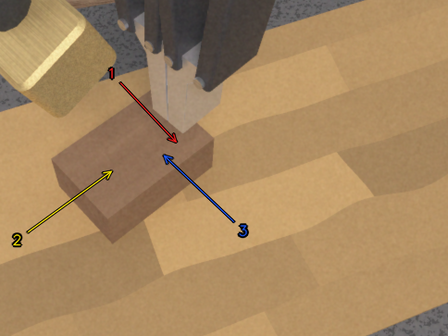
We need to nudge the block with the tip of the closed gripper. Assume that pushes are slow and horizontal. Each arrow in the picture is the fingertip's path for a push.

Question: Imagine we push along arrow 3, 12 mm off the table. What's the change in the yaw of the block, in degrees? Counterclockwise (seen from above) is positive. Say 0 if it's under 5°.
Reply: 24
